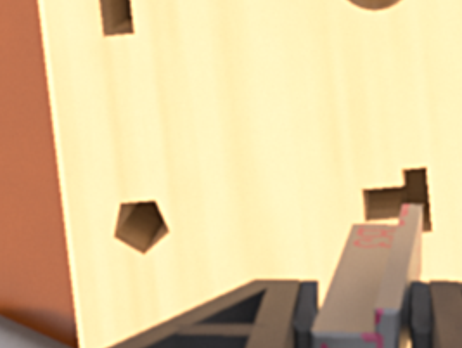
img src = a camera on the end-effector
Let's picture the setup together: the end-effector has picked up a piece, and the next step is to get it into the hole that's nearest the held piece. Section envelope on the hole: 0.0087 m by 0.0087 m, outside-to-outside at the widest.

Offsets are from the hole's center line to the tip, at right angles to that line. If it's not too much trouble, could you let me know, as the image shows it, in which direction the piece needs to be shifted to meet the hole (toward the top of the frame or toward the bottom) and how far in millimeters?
Toward the bottom of the frame, 4.5 mm
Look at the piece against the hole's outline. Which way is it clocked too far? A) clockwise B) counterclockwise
A
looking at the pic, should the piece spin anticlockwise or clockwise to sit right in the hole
anticlockwise
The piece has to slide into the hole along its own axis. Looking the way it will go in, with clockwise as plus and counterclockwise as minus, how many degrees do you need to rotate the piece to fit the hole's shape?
-6°
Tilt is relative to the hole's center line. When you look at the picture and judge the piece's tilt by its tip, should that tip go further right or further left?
The tip should go further left.
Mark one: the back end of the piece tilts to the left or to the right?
left
